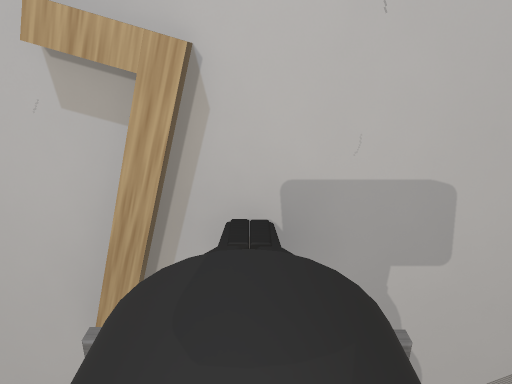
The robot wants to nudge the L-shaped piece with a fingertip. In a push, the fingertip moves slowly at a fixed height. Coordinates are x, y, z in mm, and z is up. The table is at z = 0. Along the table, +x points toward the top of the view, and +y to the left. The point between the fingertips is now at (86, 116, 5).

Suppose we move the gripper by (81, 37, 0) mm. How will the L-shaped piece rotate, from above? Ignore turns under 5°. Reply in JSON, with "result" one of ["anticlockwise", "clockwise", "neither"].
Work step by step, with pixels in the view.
The push goes from (249, 244) to (151, 57).
In the view, it goes mostly up.
The center of mass is at (127, 181).
The push's line passes right of the center of mass.
Pushing up, right of the center of mass, turns it counterclockwise.
Answer: {"result": "anticlockwise"}
